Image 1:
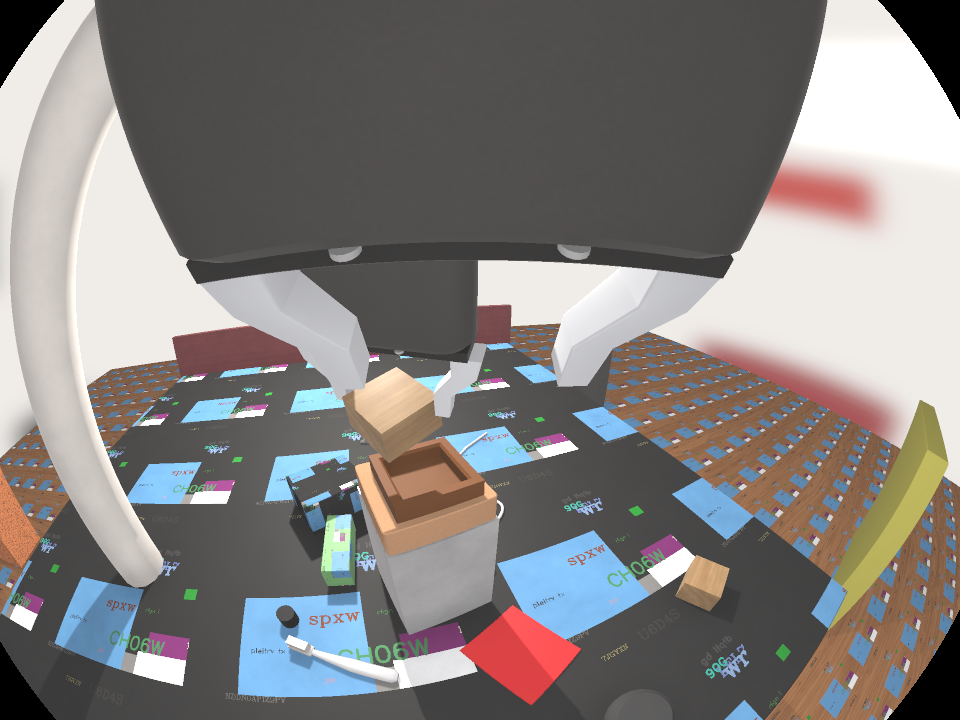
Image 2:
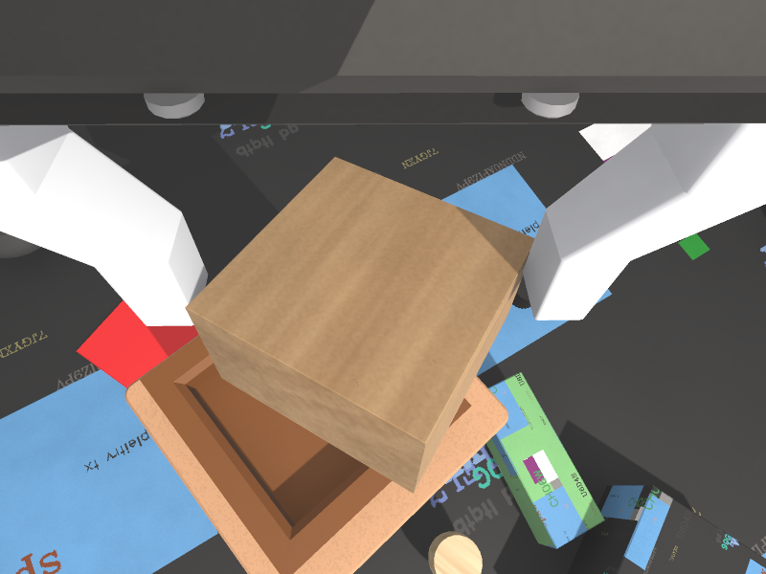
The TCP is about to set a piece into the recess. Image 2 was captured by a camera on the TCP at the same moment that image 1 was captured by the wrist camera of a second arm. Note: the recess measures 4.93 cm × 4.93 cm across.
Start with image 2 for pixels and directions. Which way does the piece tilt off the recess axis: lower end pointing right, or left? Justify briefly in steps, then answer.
Lower end at (371, 345)
20 mm back along its center line: (371, 293)
If it were straight, that would be at (376, 318)
The difference has a component of 5.1 px left
At about 5.31 px/mm, that's 5.1 / 5.31 = 1.0 mm
Its upper end leans asin(1.0 / 20) = 3° that way, so its lower end points right
Final answer: Right
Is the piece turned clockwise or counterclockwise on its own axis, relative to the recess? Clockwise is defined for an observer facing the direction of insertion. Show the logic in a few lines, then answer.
Across its lower end, its midline runs from (287, 302) to (465, 395)
Matched to the recess, that would run from (308, 283) to (446, 420)
So it's rolled about 18° counterclockwise
Final answer: Counterclockwise
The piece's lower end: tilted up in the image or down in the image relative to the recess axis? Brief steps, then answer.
Lower end at (371, 345)
20 mm back along its center line: (371, 293)
If it were straight, that would be at (376, 318)
The difference has a component of 26.8 px up in the image
At about 5.03 px/mm, that's 26.8 / 5.03 = 5.3 mm
Its upper end leans asin(5.3 / 20) = 15° that way, so its lower end points down in the image
Final answer: Down
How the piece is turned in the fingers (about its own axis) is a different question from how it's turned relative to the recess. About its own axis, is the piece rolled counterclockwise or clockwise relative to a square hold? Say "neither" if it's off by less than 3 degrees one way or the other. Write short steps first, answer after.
Across its lower end, its midline runs from (287, 302) to (465, 395)
Square in the fingers, that would run from (266, 347) to (474, 344)
So it's rolled about 32° clockwise
Final answer: Clockwise
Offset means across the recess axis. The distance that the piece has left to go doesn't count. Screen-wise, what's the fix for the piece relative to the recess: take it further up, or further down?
Take it further down on the screen.
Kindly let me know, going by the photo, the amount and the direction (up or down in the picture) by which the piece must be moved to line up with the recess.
Down, 4.5 mm
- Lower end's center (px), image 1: (395, 426)
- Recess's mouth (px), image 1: (422, 468)
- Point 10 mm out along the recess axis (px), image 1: (421, 457)
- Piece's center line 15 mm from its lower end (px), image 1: (392, 410)
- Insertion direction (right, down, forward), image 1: [-0.01, 0.94, 0.34]
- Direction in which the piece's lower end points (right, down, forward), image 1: [0.00, 0.81, 0.58]
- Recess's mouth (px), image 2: (307, 392)
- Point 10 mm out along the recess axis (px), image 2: (305, 386)
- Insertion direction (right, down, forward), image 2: [-0.07, 0.36, 0.93]
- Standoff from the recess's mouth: 36.4 mm
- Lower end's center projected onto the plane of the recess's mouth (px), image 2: (365, 377)
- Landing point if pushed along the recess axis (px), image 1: (400, 468)
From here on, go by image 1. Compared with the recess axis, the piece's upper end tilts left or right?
Left
